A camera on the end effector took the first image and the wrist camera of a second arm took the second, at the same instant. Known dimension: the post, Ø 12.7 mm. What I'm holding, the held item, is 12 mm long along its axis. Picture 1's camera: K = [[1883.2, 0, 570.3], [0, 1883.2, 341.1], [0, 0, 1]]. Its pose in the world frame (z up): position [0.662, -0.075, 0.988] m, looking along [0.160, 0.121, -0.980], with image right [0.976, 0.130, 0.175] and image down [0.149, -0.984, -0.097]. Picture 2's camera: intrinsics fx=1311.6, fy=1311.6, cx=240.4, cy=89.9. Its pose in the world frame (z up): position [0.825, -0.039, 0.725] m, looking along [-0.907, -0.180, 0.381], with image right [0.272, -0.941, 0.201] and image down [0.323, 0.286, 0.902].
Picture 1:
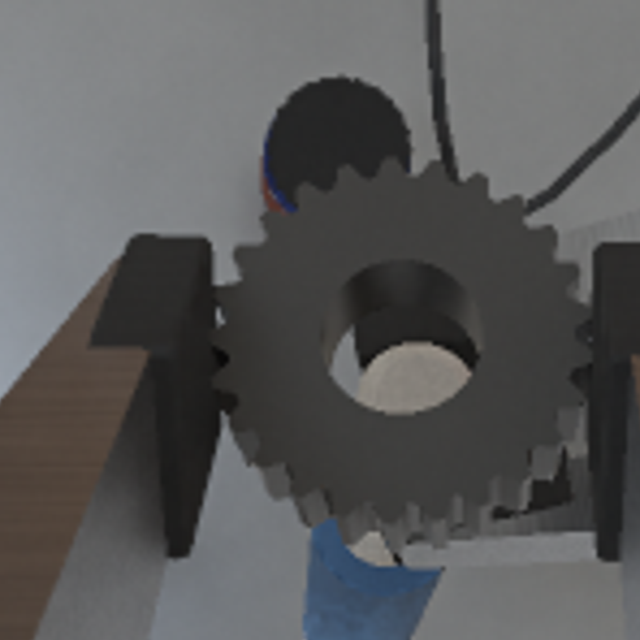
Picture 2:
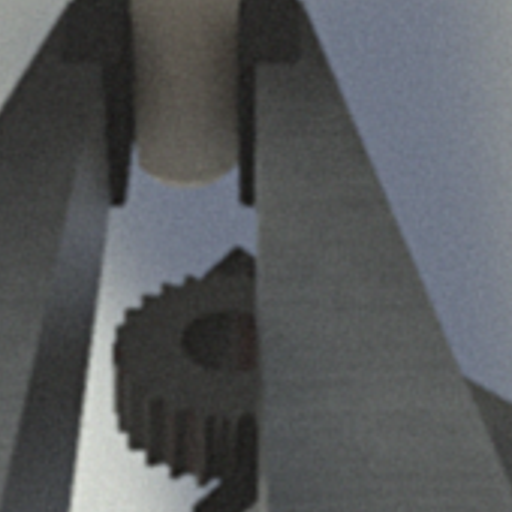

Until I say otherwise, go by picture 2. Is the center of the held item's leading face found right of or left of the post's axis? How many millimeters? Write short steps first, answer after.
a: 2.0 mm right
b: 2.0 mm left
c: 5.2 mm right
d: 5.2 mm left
Leading end at [230, 340], post at [188, 172]
Gap along the axis ≈ 27.1 mm
Pushed straight on, it lands at [229, 159]
Its miss has a component of 41.7 px right
Scale that way ≈ 7.96 px/mm
Offset = 41.7 / 7.96 = 5.2 mm
So: c

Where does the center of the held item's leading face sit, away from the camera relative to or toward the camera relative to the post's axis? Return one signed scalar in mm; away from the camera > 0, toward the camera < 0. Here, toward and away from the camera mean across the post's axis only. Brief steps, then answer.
Picture 2: leading end at [230, 340], post at [188, 172]
Picture 1: leading end at [406, 375], post at [419, 395]
Let g be the gap along the axis, d the offset away from picture 2's camera, and s the offset to the right in picture 2
s ≈ 5.2 mm
In picture 2 it looks 22.7 mm out along the axis: 0.9 g - 0.44 d + 0.01 s = 22.7
In picture 1 it looks -1.6 mm across the axis (right is positive): -0.93 d + 0.37 s = -1.6
Solving: g = 27.0 mm, d = 3.8 mm
So: 3.8

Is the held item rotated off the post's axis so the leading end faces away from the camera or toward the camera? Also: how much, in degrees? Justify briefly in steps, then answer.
Leading end at [230, 340]
10 mm back along its center line: [228, 397]
If it were straight, that would be at [230, 401]
The difference has a component of 4.2 px away from the camera
At about 4.36 px/mm, that's 4.2 / 4.36 = 1.0 mm
Its back end leans asin(1.0 / 10) = 6° that way, so its leading end points toward the camera
So: Toward, 6°

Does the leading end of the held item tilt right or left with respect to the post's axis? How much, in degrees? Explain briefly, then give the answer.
Leading end at [230, 340]
10 mm back along its center line: [228, 397]
If it were straight, that would be at [230, 401]
The difference has a component of 1.7 px left
At about 7.24 px/mm, that's 1.7 / 7.24 = 0.2 mm
Its back end leans asin(0.2 / 10) = 1° that way, so its leading end points right
So: Right, 1°
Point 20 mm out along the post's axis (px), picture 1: [434, 338]
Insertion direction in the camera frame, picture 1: [-0.15, 0.29, 0.94]
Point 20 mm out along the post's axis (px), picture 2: [190, 311]
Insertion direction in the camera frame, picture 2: [0.00, -0.92, -0.38]
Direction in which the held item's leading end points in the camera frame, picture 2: [0.03, -0.88, -0.47]
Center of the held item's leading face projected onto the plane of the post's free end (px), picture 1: [389, 449]
